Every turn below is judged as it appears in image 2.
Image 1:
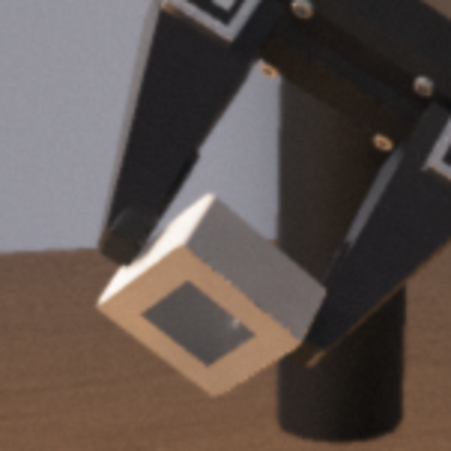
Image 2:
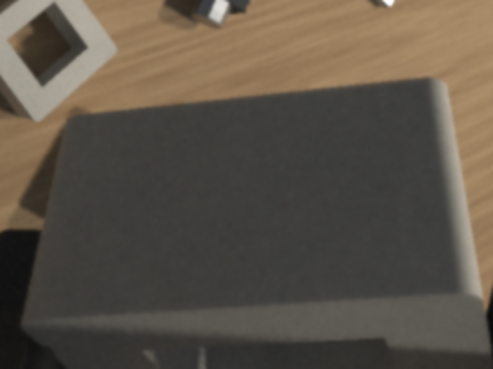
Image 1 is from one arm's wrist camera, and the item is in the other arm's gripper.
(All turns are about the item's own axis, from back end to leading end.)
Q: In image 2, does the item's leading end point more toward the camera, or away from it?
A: away
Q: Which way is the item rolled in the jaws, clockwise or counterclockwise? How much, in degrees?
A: counterclockwise, 15 degrees
